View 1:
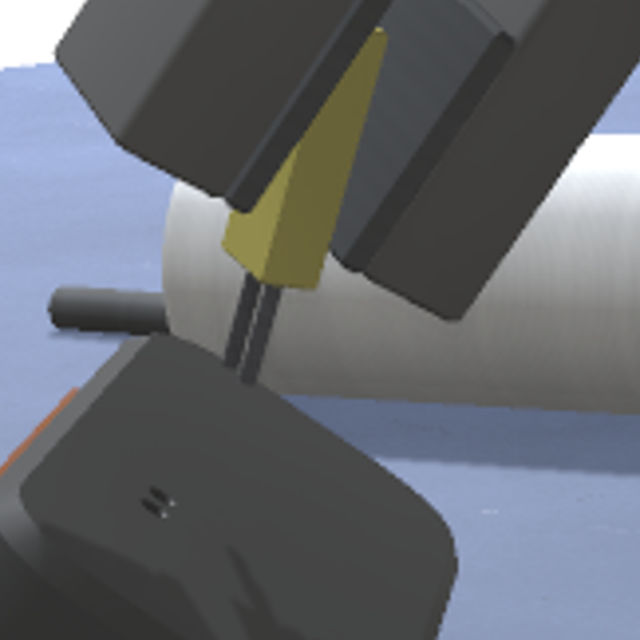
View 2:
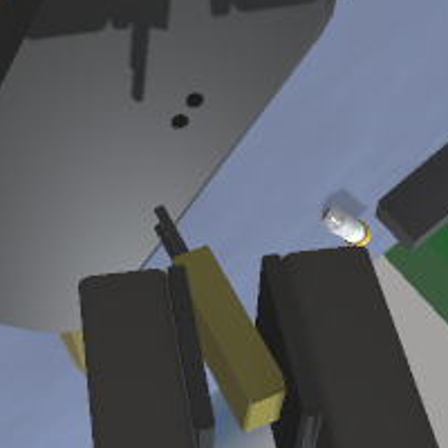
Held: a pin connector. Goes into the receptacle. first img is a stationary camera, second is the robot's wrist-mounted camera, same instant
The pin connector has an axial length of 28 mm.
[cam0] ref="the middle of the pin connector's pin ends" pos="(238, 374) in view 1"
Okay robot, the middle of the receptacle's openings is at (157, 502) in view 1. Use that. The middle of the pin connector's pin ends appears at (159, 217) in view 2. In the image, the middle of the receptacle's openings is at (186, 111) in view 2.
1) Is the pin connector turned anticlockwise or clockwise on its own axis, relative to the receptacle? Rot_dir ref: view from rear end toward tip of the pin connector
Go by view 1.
anticlockwise
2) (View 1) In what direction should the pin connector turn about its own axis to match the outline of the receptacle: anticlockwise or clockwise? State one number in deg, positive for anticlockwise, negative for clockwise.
-31
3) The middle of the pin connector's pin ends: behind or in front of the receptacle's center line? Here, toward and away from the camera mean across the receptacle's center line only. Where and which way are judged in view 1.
behind
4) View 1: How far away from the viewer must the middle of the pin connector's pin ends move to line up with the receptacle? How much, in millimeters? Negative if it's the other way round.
-9.9
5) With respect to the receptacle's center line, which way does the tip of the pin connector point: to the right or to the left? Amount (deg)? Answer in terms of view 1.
right, 18 degrees
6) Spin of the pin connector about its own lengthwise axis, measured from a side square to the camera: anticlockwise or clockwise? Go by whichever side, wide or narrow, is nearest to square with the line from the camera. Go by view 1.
anticlockwise
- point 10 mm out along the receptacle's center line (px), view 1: (234, 389)
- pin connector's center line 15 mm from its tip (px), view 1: (292, 181)
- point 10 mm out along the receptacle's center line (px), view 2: (200, 168)
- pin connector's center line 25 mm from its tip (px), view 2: (254, 391)
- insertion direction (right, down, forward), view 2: [-0.11, -0.77, 0.63]
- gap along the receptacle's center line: 8.5 mm
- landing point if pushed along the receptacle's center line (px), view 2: (149, 169)
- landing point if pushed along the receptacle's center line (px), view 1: (175, 467)
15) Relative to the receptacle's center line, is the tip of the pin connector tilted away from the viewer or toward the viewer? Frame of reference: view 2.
toward
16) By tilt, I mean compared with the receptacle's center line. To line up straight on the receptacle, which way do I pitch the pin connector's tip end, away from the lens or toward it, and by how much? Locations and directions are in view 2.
Away from the lens, 10°
